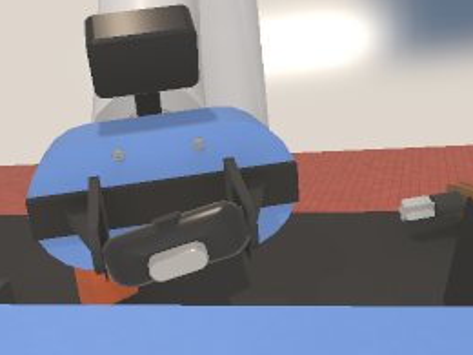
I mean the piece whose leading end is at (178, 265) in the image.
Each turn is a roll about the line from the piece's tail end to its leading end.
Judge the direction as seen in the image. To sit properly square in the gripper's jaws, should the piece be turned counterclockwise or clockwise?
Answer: clockwise
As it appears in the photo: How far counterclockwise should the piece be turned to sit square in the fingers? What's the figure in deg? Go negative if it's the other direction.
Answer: -11
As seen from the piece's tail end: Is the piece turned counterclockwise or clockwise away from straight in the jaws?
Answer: clockwise
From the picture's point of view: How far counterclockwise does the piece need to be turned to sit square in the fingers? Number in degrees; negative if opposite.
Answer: -11
